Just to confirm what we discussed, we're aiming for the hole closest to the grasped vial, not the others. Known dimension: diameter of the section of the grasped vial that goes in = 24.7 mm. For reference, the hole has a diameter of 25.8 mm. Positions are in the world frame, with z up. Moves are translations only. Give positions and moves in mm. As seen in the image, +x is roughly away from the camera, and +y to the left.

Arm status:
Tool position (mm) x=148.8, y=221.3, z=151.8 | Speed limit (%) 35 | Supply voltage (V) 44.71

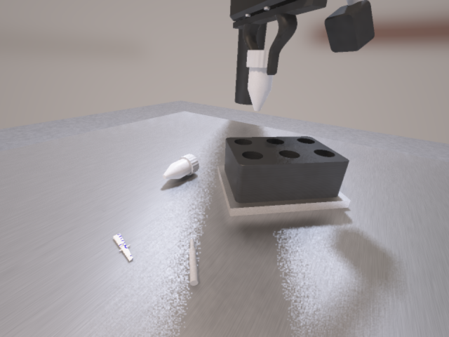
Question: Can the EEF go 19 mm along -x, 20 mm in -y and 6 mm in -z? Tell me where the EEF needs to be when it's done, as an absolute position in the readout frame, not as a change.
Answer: x=129.8, y=201.3, z=145.8
